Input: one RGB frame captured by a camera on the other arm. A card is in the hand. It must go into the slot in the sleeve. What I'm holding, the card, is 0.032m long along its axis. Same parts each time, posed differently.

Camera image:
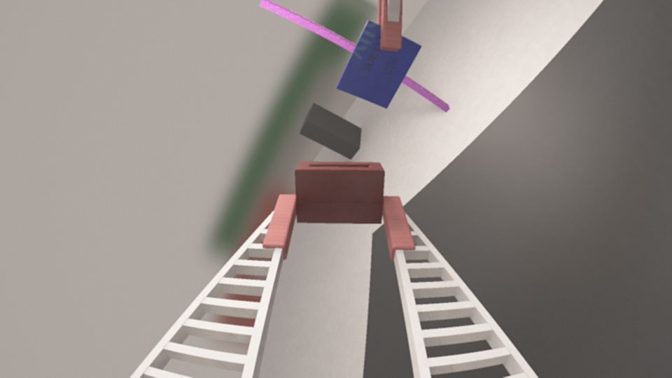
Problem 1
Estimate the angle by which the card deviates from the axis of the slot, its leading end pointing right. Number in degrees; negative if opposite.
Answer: -23.4

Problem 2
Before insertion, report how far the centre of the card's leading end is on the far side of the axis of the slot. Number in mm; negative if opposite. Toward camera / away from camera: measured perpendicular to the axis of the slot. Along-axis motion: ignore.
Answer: 6

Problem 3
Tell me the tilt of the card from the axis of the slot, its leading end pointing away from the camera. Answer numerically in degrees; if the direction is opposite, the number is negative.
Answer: 21.2

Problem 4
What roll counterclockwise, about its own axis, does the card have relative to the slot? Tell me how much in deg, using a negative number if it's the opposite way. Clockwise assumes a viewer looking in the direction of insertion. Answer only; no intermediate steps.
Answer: 5.7

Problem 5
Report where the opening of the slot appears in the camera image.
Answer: (339, 165)

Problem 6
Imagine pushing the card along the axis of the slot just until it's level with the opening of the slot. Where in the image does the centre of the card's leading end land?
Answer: (360, 162)

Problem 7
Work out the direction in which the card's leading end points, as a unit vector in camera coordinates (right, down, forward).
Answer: [-0.38, 0.69, 0.61]

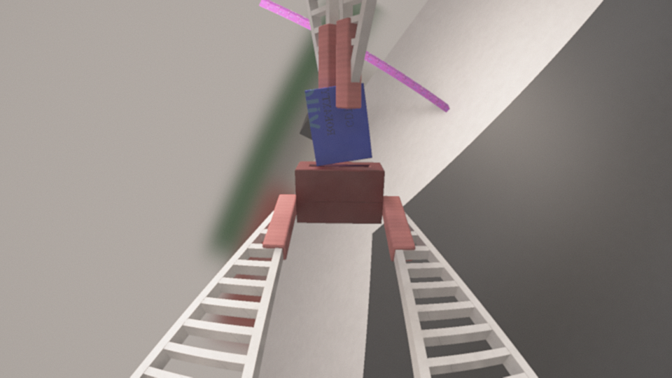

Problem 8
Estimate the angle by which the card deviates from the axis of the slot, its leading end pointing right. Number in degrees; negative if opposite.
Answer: 8.1

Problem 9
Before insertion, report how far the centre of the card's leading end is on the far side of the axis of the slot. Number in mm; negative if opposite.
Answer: -1

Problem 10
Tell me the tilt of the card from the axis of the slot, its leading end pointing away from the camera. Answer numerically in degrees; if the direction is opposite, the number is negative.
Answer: 1.9

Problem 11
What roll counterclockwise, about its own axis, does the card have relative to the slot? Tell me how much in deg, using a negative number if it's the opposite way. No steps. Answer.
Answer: 5.2

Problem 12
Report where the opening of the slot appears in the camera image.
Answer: (339, 165)

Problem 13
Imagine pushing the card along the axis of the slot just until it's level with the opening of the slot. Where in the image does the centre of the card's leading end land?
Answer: (344, 165)

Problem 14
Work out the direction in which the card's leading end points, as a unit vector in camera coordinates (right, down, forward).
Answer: [0.14, 0.93, 0.35]

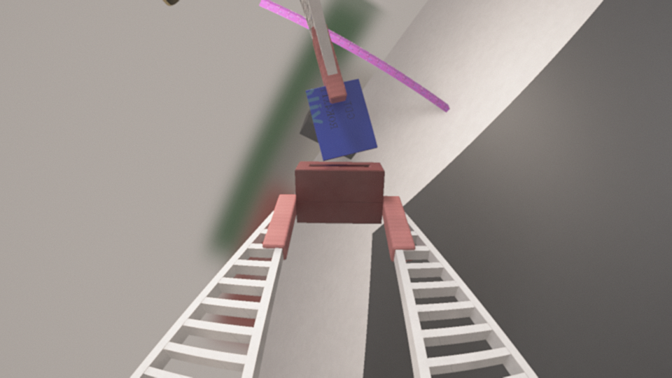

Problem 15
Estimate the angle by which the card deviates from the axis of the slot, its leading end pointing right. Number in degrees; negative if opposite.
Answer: 15.2

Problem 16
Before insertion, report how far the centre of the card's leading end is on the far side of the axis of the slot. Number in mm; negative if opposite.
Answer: 0

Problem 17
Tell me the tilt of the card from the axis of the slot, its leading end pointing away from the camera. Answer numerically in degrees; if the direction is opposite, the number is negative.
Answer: -17.4

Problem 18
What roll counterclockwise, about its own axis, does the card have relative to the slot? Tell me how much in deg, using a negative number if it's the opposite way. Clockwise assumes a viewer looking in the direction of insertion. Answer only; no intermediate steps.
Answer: 4.3

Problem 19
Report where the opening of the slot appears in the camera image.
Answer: (339, 165)

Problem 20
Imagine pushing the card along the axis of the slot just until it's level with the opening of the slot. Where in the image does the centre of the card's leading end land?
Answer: (350, 165)

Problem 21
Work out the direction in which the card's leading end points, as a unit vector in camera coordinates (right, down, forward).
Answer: [0.25, 0.97, 0.01]

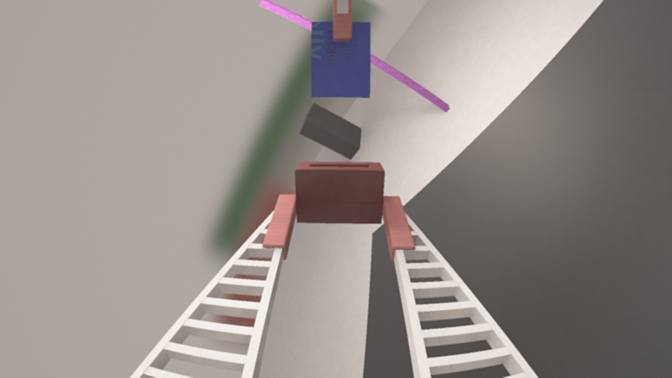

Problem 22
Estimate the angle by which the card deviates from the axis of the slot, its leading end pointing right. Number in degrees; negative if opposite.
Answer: 0.0

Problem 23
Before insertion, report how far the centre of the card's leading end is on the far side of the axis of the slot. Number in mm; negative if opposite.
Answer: 0

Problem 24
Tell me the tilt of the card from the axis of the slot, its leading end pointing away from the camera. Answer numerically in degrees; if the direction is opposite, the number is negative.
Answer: 0.0

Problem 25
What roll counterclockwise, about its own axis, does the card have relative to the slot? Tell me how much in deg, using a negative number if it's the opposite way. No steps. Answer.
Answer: 0.0

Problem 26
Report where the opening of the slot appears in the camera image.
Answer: (339, 165)

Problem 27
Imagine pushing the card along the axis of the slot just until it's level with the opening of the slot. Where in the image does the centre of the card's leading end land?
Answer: (339, 165)

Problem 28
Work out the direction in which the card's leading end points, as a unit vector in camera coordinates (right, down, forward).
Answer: [-0.01, 0.95, 0.32]

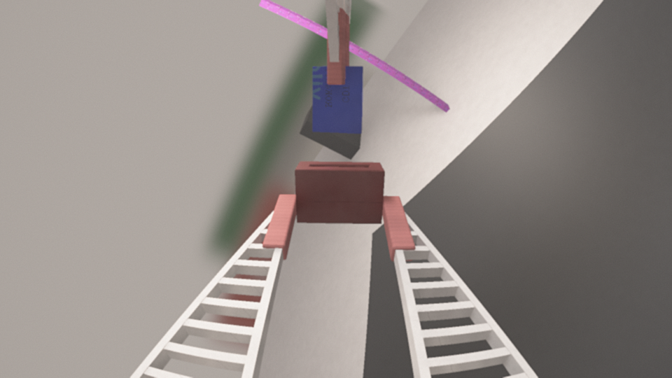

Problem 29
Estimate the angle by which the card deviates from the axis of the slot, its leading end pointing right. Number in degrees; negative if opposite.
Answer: -0.3

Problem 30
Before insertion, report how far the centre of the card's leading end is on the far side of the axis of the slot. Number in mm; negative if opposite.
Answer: 19

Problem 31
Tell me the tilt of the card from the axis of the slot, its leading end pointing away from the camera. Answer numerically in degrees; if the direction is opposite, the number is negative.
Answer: -0.1

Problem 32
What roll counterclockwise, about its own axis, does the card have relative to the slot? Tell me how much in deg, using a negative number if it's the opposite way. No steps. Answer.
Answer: -11.4

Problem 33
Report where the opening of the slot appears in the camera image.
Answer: (339, 165)

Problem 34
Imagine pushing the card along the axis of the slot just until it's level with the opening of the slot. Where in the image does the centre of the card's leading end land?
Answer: (336, 156)

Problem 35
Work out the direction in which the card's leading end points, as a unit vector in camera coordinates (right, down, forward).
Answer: [-0.01, 0.95, 0.32]
